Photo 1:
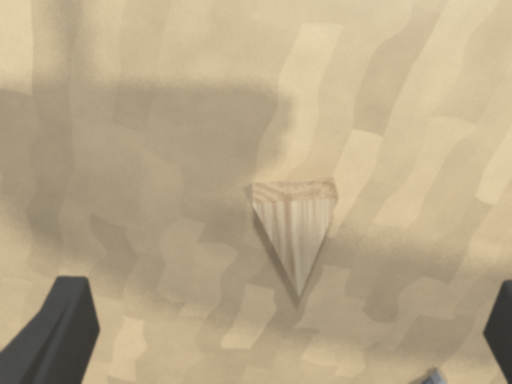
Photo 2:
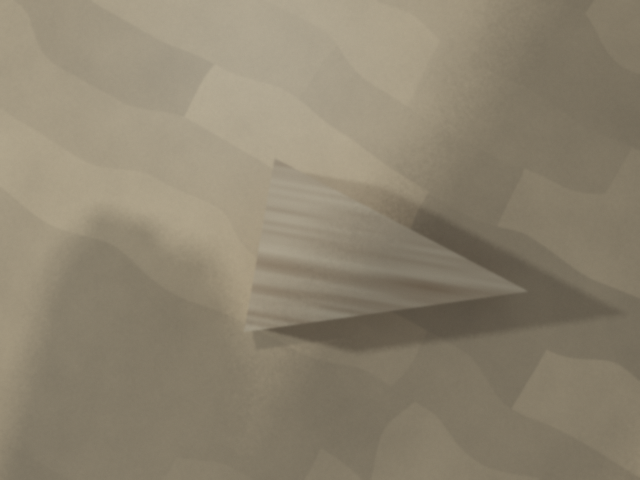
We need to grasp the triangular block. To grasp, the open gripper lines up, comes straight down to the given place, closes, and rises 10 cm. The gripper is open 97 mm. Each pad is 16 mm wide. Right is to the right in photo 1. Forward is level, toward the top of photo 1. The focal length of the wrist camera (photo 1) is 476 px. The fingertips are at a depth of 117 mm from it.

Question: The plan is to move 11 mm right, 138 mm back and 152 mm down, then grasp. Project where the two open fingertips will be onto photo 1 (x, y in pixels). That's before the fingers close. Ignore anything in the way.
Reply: (214, 284) and (359, 286)

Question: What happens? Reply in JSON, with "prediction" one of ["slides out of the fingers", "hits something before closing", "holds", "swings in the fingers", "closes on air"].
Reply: {"prediction": "holds"}

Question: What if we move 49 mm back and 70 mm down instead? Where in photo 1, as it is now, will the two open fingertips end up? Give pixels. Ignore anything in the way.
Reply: (163, 266) and (392, 268)
